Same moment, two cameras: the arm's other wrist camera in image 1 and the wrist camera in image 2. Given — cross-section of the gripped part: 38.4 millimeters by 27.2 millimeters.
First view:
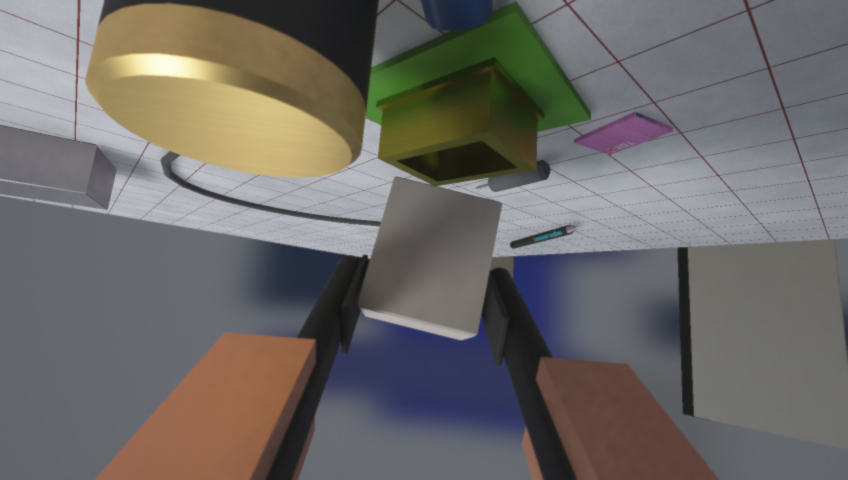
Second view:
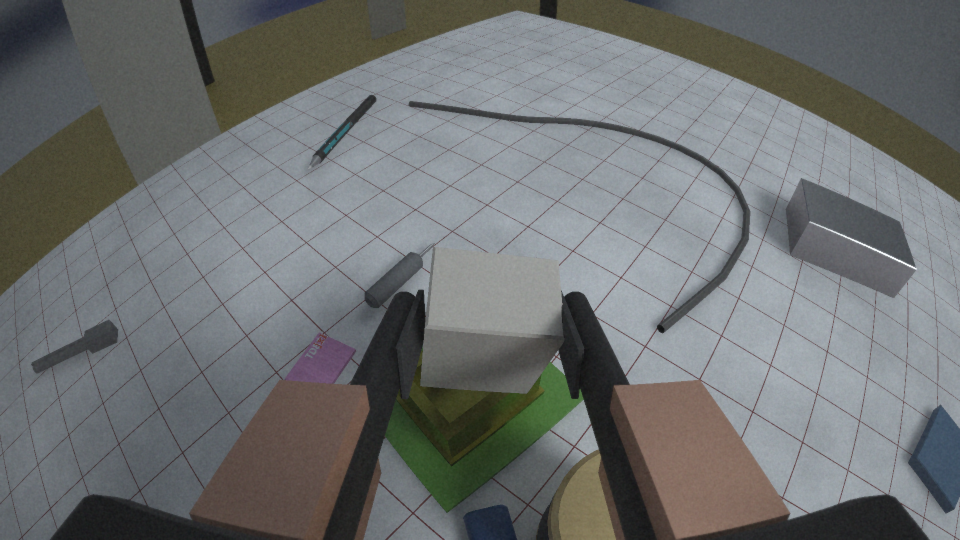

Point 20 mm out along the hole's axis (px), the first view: (453, 213)
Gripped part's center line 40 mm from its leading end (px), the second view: (493, 302)
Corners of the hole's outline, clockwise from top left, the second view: (407, 373), (481, 323), (525, 365), (449, 423)
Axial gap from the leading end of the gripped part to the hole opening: 17.4 mm
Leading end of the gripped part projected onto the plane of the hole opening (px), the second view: (476, 378)
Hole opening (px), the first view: (456, 164)
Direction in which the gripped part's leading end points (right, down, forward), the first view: [0.23, -0.93, 0.30]
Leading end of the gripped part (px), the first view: (444, 203)
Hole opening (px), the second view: (466, 370)
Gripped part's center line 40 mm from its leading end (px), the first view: (419, 306)
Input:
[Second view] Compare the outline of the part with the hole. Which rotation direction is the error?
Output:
Clockwise
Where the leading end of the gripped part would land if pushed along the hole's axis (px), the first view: (447, 159)
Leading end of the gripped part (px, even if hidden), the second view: (474, 356)
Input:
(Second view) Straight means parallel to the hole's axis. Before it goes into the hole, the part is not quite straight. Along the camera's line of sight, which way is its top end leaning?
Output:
Toward the camera
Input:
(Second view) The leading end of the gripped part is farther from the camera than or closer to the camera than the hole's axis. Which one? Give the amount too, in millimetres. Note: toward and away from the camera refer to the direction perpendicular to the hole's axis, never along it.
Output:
Closer, 4.3 mm
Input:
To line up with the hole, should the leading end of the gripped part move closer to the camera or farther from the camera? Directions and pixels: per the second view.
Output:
Farther
